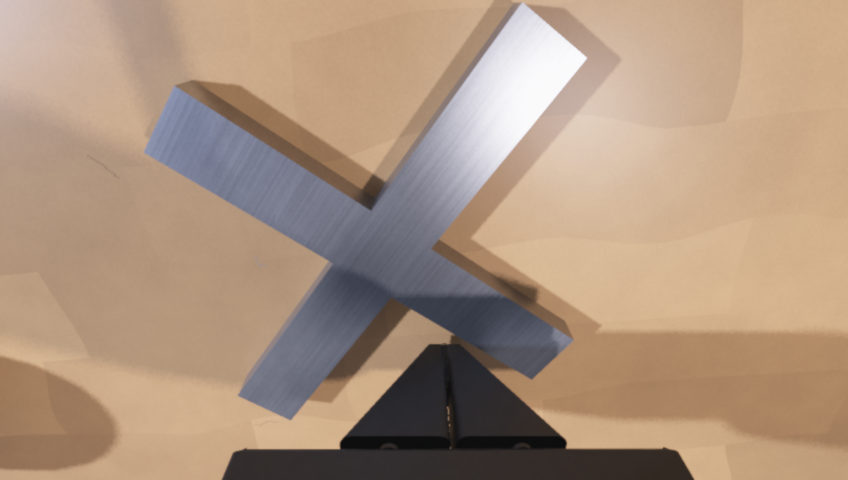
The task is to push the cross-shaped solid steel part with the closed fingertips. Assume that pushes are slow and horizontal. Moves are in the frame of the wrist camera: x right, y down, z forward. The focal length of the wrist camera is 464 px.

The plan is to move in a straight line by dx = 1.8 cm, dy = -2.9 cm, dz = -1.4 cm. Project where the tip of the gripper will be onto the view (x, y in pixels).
(498, 280)

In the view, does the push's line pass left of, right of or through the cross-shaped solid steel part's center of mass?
Right of it

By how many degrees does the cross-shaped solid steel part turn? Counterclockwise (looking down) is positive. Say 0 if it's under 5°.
22

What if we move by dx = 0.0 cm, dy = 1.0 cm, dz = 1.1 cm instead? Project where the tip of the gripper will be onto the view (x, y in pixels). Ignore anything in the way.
(442, 374)
